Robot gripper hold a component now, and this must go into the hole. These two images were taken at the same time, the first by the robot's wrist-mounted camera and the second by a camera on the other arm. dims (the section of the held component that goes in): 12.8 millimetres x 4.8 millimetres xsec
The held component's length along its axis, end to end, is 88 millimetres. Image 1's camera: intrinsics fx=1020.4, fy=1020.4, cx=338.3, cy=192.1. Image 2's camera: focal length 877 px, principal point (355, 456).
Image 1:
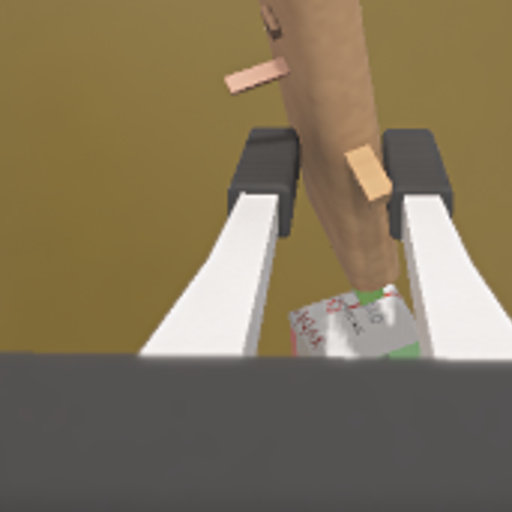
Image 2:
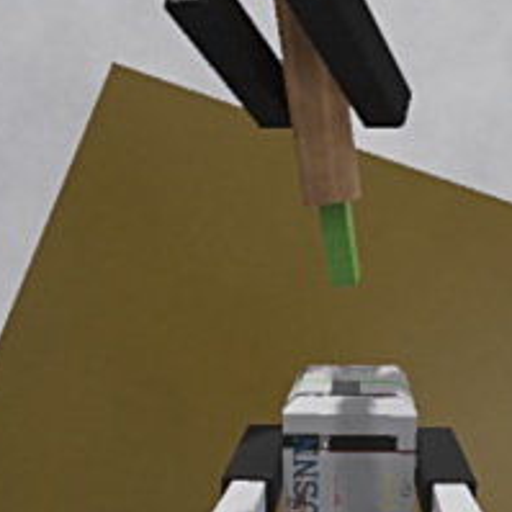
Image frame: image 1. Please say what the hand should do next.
Tilt the component's rear end 7° right and 6° farther from the camera, pivoting on its tip. Twist it 4° counterclockwise, as seen from its rear end. Move the component 6.1 mm right and 11.2 mm closer to the camera. Then push it straight in.
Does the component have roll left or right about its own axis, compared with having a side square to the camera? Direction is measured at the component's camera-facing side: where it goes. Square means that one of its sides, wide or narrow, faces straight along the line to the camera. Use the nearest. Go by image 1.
right
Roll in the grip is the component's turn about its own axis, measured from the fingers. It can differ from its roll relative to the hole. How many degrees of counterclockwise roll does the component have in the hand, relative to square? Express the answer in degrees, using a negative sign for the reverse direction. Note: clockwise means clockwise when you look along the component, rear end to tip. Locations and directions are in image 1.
22
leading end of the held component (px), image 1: (360, 277)
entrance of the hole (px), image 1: (390, 384)
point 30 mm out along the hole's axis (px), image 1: (395, 281)
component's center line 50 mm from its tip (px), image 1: (321, 84)
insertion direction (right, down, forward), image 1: [0.01, 0.72, 0.70]
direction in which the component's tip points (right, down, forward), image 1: [0.13, 0.64, 0.76]
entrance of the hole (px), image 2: (345, 386)
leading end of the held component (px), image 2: (345, 282)
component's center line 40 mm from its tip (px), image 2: (314, 58)
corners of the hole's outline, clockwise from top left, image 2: (332, 379), (360, 380), (360, 394), (329, 393)
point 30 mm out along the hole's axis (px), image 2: (347, 217)
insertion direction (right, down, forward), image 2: [-0.02, 0.96, 0.26]
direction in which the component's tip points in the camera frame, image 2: [0.14, 0.95, 0.30]
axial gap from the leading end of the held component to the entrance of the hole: 17.9 mm
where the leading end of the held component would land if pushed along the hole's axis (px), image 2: (344, 374)
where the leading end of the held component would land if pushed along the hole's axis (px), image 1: (360, 336)
